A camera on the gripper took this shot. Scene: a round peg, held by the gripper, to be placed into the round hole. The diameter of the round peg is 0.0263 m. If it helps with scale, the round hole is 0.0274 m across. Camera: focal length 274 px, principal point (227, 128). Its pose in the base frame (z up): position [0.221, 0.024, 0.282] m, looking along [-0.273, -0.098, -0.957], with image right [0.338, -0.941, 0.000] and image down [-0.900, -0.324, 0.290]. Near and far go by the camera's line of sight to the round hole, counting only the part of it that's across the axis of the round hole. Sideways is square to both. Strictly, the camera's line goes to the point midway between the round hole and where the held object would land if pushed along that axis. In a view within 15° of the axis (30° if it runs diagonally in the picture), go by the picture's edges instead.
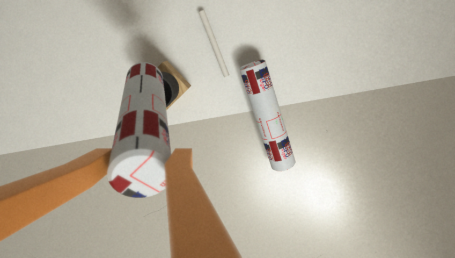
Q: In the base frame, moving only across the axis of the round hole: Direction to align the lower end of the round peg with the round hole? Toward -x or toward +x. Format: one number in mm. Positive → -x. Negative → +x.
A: +13.6
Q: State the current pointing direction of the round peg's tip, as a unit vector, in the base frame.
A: [0.16, 0.31, -0.94]
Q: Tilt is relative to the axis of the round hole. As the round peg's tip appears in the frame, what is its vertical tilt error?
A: Tip tilted up
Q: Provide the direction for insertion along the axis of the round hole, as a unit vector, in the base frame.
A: [0.00, 0.00, -1.00]
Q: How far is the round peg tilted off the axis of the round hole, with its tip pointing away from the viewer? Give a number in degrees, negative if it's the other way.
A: +5.8
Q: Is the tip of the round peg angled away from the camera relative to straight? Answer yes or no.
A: yes
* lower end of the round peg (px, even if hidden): (145, 78)
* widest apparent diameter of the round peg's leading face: 31 px
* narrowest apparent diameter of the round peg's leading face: 28 px
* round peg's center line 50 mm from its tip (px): (143, 108)
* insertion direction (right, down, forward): [0.00, -0.29, 0.96]
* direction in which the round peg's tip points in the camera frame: [-0.23, -0.51, 0.83]
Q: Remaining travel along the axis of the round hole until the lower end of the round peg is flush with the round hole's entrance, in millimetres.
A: Can't tell exactly from this far: roughly 4 to 29 mm. A closer look would settle it.
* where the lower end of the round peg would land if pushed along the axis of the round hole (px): (153, 75)
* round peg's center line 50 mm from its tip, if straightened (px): (120, 88)
